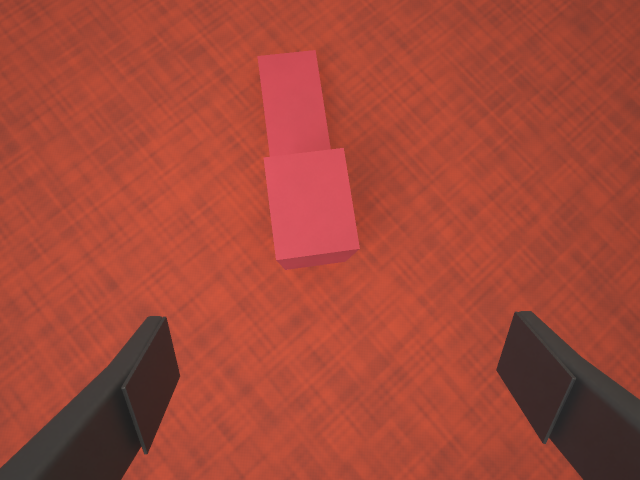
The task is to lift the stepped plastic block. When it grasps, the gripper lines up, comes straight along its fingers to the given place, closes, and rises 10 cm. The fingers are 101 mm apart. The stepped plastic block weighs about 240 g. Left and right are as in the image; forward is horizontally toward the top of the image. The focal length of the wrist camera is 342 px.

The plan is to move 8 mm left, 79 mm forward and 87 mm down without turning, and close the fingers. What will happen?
It's held firmly, and lifts cleanly.

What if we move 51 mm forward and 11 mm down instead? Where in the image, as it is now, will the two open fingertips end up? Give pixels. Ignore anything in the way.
(195, 194) and (475, 193)

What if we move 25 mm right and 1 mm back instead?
(256, 349) and (582, 344)

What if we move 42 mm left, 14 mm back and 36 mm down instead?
(98, 371) and (354, 366)

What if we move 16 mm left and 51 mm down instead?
(181, 330) and (405, 326)

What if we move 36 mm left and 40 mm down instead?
(121, 333) and (366, 329)

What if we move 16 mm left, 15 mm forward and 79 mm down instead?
(203, 296) and (391, 294)
